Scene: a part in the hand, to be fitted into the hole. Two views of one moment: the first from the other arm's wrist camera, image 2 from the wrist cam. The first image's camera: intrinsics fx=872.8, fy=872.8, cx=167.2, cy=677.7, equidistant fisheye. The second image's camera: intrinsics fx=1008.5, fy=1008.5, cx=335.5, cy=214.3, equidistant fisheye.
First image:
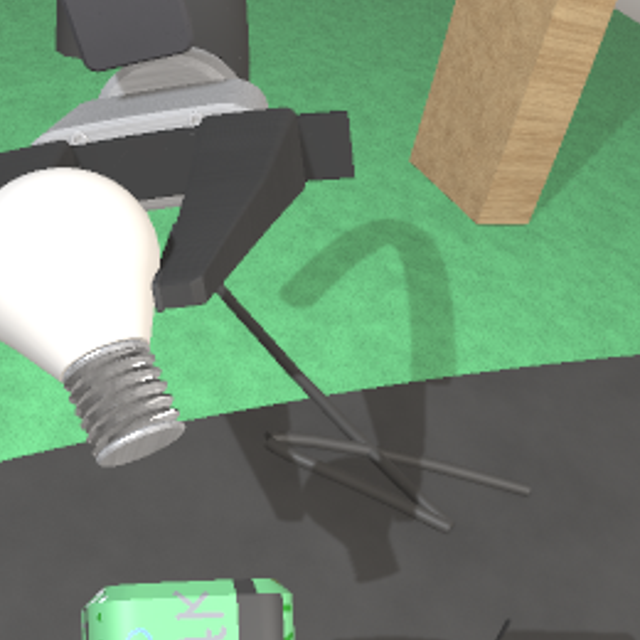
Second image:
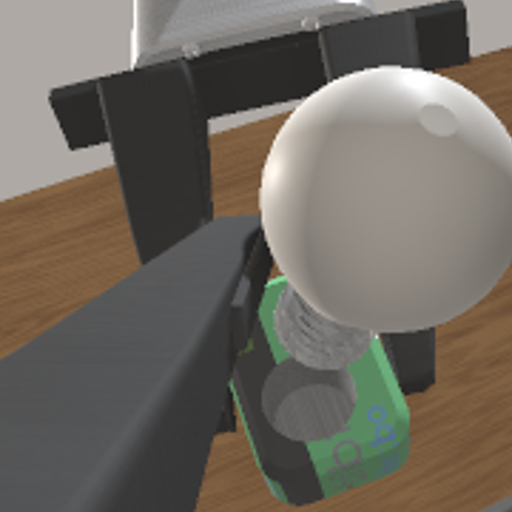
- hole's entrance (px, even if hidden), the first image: (179, 590)
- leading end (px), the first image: (142, 447)
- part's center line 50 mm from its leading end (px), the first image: (38, 213)
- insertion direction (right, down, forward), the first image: [0.06, 1.00, 0.05]
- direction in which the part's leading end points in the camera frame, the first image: [0.39, 0.92, 0.03]
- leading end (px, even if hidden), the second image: (321, 326)
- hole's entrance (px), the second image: (308, 396)
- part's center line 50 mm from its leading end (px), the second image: (422, 148)
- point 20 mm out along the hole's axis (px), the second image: (297, 355)
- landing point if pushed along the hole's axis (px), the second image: (332, 380)
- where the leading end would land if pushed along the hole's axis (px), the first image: (150, 591)
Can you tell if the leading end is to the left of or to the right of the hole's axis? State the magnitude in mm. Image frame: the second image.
right, 5 mm
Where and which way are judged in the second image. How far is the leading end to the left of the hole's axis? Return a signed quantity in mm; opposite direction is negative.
-5
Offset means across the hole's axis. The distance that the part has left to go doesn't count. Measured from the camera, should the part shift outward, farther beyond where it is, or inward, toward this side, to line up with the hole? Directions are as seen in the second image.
Inward
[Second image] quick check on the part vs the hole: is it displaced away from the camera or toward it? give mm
away from the camera, 2 mm
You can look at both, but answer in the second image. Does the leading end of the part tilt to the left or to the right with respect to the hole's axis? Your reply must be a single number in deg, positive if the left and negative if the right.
20
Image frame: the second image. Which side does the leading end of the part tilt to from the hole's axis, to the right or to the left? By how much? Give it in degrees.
left, 20°
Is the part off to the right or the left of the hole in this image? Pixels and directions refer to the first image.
The left
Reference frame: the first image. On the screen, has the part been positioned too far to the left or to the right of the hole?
It has been positioned too far to the left.
